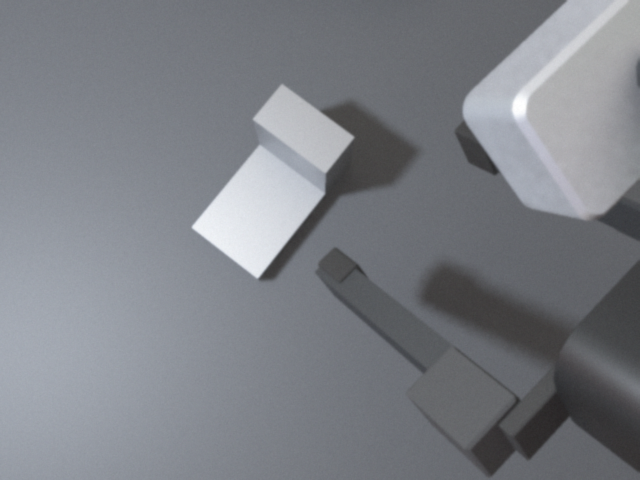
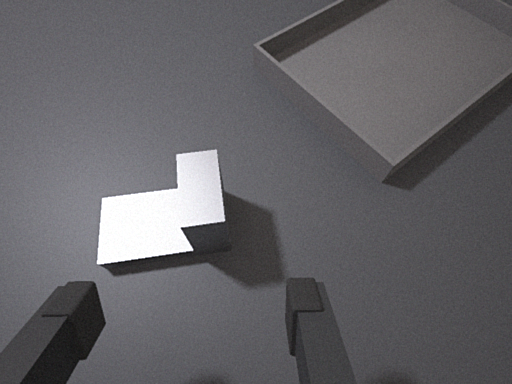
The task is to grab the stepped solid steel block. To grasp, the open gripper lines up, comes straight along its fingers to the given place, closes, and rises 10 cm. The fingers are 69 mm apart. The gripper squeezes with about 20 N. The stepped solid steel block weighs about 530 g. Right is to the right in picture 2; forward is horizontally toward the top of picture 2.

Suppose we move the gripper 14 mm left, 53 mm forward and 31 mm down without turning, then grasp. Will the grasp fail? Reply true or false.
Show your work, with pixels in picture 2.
Open fingertips: (123, 207) and (250, 205)
Their height above the table: 32 mm
Way in: clear.
The fingers overlap it by 25 mm from their tips.
Width at the pads: 21 mm
Once gripped, the pads press on it head-on.
Weight: about 530 g
Center of mass: (183, 214)
The pads can hold that.
Answer: false
